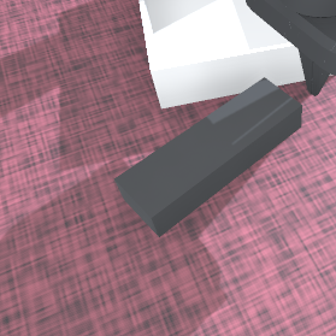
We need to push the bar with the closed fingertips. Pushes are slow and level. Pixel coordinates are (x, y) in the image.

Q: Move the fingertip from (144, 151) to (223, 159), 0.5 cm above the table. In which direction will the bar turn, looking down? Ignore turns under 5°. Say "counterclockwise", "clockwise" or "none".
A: counterclockwise
